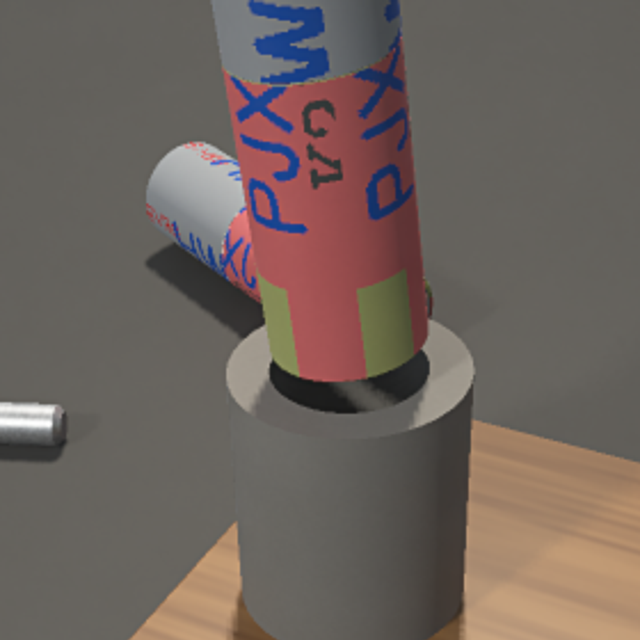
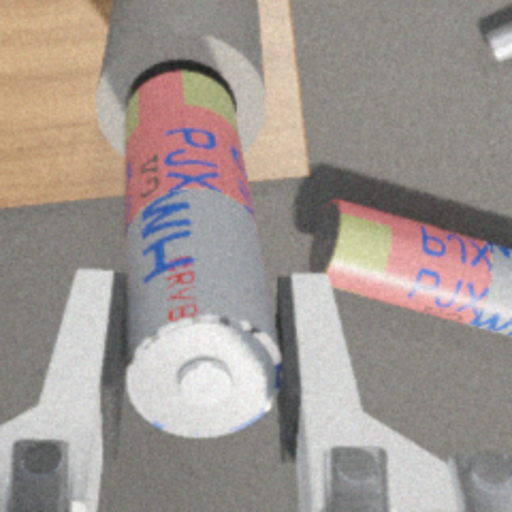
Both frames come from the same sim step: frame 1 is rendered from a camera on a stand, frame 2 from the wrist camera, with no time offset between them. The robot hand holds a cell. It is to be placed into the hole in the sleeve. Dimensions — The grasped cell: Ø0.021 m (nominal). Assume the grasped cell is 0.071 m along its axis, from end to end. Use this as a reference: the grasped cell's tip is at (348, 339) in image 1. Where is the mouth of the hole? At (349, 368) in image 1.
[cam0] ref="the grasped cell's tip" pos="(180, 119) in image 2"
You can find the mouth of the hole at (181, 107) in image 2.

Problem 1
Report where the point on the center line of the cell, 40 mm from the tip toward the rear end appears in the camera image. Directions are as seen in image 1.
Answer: (310, 45)
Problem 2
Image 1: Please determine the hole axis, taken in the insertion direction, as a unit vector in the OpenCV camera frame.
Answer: [0.07, 0.77, 0.63]
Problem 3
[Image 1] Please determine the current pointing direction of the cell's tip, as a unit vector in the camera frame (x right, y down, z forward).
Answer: [0.17, 0.76, 0.62]
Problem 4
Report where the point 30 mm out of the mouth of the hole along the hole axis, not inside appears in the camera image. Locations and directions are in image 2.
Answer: (176, 202)
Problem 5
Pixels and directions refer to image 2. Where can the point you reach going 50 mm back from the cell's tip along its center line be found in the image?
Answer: (196, 285)
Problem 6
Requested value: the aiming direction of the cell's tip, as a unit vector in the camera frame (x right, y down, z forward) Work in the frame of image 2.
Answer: [-0.06, -0.43, 0.90]
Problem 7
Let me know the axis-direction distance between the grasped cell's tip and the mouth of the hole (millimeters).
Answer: 4.5 mm
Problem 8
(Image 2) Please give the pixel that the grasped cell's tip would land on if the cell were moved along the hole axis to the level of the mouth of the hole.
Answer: (180, 107)
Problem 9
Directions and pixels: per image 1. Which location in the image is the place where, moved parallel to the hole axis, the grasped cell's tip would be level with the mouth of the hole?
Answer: (349, 368)
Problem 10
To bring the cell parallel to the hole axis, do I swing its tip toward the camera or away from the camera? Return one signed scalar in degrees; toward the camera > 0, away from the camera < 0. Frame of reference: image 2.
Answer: +4
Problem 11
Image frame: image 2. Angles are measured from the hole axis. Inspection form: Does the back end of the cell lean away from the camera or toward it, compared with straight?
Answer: The back end leans 4° toward the camera.
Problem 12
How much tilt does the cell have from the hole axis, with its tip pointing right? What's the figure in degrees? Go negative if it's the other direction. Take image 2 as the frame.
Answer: -4
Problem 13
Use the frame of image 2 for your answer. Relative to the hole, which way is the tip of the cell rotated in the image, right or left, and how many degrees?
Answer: Left, 4 degrees
